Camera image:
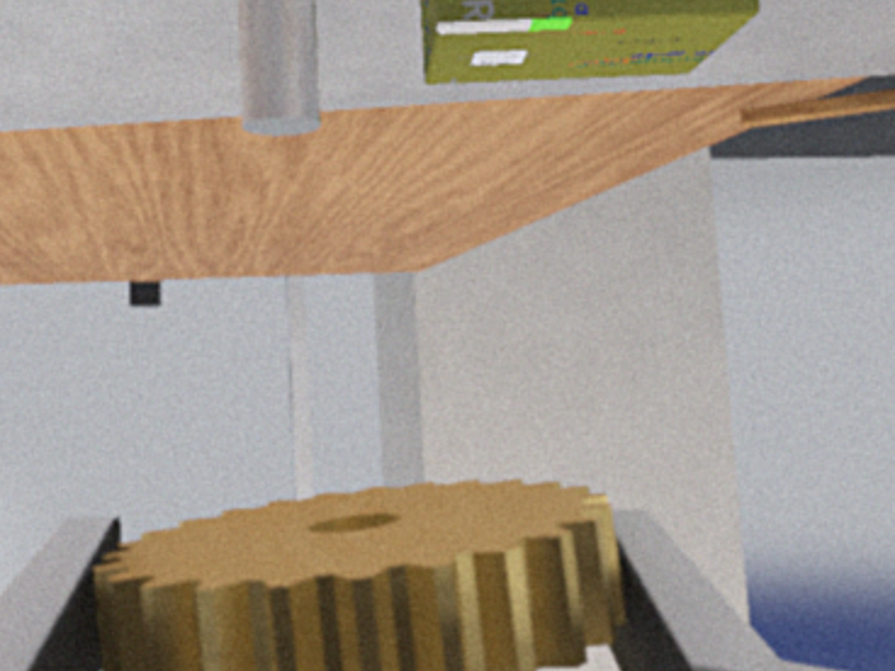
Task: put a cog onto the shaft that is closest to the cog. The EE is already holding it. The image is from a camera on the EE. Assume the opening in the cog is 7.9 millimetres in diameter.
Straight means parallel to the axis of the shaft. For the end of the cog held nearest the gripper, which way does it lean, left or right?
right

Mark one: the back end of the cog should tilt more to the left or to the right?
left

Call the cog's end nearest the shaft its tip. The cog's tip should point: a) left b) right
b

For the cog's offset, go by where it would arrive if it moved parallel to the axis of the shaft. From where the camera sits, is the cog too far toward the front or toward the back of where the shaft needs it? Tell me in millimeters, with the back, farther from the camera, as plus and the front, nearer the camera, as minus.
-2 mm

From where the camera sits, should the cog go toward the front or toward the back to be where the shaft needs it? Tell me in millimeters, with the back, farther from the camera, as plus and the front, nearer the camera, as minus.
+2 mm

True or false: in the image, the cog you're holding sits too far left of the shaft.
False

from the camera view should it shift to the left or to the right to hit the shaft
to the left

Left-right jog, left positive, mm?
5 mm
